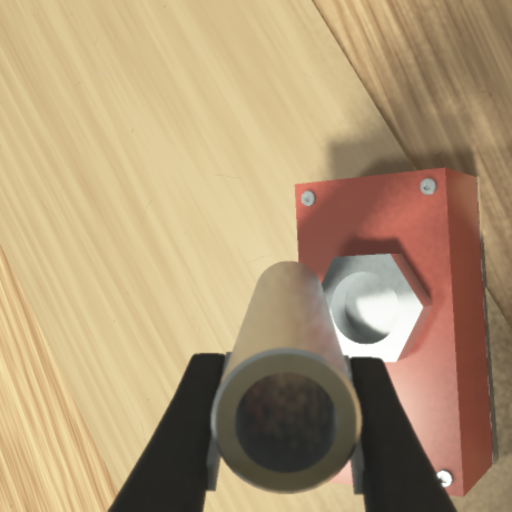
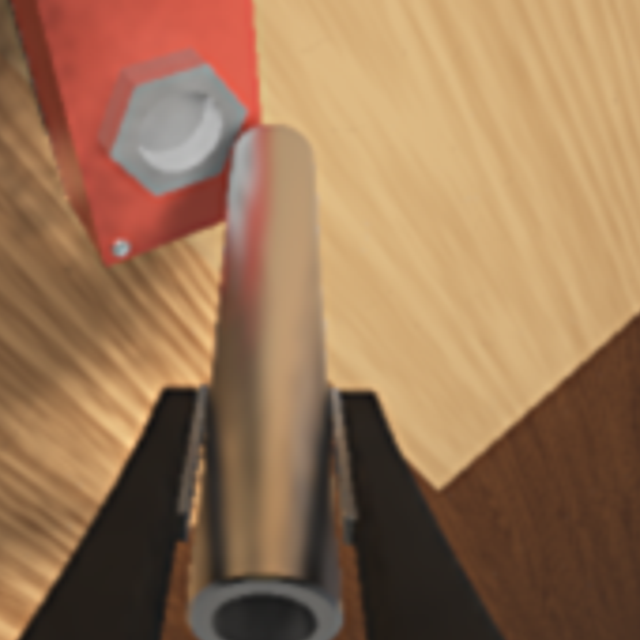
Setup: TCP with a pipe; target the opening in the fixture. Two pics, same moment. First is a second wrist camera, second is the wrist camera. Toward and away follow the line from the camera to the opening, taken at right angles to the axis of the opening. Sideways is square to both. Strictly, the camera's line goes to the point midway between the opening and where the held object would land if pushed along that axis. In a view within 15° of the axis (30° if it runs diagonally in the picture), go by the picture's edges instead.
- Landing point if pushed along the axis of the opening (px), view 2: (244, 130)
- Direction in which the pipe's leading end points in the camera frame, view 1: [0.01, -0.08, 1.00]
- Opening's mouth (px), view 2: (180, 132)
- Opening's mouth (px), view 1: (364, 308)
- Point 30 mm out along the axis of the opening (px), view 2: (231, 193)
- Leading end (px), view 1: (288, 294)
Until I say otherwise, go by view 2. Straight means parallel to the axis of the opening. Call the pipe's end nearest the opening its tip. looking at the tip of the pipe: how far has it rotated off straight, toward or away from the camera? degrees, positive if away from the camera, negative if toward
+20°
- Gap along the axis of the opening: 16.6 mm
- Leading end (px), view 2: (273, 160)
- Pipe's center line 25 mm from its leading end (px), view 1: (288, 307)
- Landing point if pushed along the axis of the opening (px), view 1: (312, 291)
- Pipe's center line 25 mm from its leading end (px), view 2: (272, 214)
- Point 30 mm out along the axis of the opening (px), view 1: (322, 316)
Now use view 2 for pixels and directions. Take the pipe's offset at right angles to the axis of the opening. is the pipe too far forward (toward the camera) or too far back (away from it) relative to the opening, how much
too far back, 13.6 mm
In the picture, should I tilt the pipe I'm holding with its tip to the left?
Yes
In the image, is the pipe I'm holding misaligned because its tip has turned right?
Yes
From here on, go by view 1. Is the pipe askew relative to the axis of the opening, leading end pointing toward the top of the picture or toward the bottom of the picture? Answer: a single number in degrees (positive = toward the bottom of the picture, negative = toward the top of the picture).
-9
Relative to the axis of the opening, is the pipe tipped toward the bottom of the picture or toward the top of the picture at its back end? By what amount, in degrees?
9 degrees down
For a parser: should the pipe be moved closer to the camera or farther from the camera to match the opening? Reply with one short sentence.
It should be moved closer to the camera.
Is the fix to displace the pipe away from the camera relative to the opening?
No
